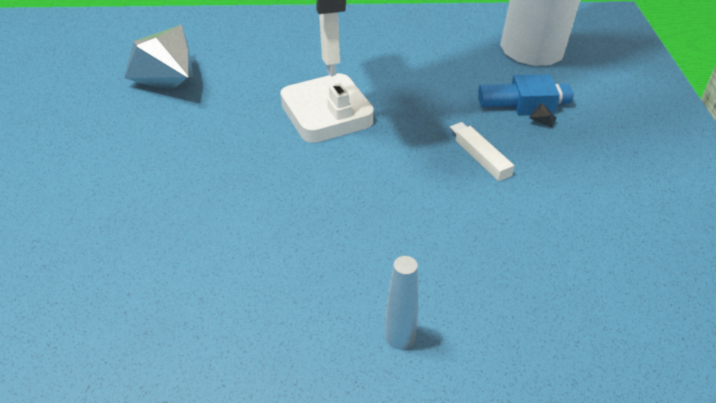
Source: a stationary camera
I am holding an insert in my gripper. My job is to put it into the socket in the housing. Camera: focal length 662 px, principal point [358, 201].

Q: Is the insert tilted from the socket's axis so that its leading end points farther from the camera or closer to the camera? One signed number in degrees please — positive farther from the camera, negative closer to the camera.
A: -9
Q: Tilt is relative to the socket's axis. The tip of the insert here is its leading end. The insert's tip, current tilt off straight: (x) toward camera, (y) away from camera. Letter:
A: x
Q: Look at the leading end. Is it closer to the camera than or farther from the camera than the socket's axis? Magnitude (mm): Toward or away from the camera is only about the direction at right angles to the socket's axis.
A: Closer, 9.0 mm
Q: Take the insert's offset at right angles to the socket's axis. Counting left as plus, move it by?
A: -6.0 mm
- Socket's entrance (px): [338, 89]
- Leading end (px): [331, 73]
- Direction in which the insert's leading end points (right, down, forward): [0.03, 0.82, 0.57]
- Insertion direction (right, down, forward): [0.00, 0.72, 0.69]
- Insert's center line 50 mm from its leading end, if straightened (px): [330, 22]
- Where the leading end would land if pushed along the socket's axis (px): [332, 95]
